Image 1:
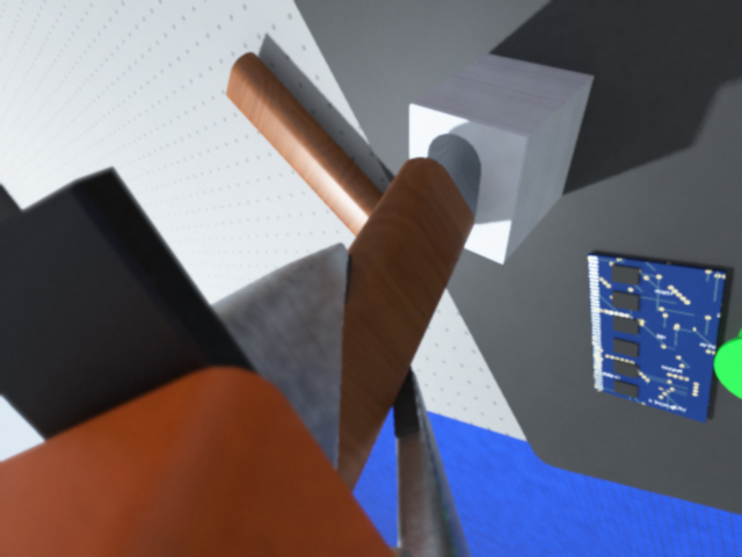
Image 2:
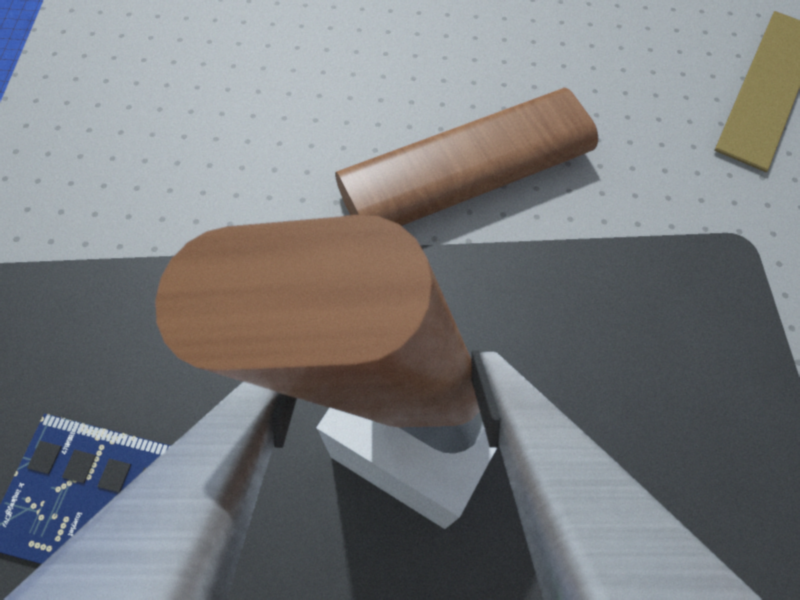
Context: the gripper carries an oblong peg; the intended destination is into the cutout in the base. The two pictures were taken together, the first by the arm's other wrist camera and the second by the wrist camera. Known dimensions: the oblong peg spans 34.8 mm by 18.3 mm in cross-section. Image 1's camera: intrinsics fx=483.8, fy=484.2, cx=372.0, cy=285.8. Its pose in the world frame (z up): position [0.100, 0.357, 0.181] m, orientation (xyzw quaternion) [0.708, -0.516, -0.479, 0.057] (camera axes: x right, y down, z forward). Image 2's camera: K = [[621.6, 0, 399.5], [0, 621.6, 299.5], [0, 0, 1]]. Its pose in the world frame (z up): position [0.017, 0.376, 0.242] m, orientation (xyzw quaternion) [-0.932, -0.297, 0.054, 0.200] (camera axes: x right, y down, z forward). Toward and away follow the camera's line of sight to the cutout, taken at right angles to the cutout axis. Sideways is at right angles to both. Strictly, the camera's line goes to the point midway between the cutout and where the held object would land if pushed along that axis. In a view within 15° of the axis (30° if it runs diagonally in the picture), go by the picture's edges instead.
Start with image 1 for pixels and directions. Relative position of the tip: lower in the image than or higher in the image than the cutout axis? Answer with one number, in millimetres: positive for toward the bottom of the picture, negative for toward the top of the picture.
0.7
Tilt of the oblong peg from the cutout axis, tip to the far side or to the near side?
Far side
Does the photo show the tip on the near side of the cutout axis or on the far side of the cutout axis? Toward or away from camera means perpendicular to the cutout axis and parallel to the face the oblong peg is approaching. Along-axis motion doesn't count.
Far side
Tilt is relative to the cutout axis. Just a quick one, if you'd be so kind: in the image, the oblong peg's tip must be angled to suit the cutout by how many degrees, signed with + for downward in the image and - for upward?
+13.9°
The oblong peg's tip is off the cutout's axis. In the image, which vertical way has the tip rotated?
Up
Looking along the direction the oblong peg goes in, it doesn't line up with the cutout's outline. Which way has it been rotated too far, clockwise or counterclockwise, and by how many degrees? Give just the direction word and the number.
counterclockwise 31.2
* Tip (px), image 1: (437, 199)
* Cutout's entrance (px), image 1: (451, 184)
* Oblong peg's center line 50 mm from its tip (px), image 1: (378, 307)
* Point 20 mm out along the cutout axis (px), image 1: (419, 212)
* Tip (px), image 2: (425, 395)
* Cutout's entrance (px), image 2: (426, 404)
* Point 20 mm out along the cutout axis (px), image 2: (431, 387)
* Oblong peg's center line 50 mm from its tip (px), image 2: (393, 371)
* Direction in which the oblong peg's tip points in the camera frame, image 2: [0.18, 0.25, 0.95]
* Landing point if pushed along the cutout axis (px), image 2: (423, 402)
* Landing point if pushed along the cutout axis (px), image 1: (451, 187)
